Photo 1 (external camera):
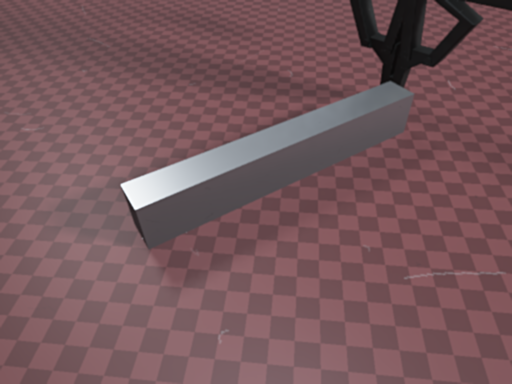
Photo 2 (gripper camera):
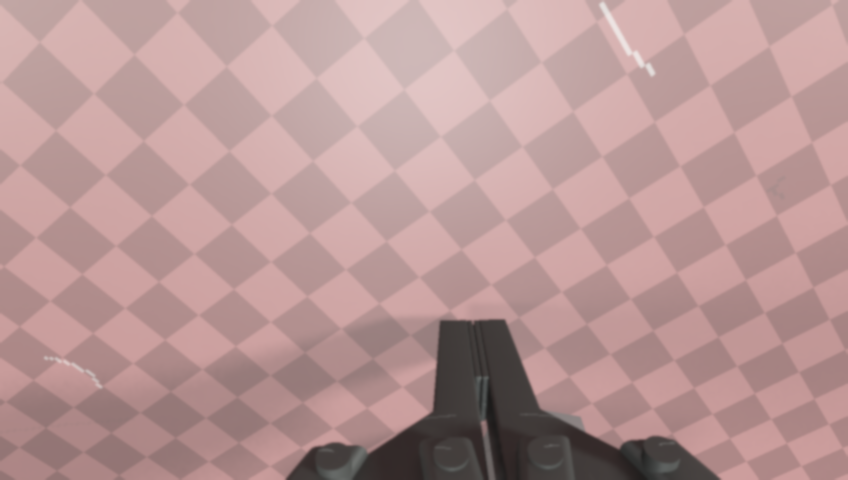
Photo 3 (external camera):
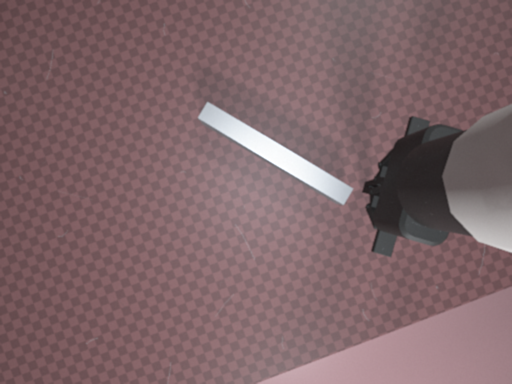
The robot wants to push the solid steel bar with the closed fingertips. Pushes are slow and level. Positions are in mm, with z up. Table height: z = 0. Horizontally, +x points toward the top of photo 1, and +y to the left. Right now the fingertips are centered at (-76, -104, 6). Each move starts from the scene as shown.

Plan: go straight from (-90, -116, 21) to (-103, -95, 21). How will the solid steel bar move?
It slides along with almost no turn.

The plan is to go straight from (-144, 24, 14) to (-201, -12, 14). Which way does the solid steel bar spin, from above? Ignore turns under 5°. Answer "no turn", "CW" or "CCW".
CCW

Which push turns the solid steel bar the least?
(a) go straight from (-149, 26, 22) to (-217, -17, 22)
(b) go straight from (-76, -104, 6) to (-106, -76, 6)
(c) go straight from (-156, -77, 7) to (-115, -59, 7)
(b)

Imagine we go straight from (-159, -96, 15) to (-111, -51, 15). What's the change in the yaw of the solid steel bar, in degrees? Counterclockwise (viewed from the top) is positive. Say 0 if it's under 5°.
23

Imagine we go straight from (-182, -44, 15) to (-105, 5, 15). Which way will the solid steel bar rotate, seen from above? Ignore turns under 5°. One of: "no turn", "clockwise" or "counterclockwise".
clockwise

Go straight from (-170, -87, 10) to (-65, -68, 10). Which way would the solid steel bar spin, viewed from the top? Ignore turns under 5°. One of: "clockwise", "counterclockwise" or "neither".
counterclockwise

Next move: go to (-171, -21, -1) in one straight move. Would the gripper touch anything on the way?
Yes.

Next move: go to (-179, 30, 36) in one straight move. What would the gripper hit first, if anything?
The solid steel bar
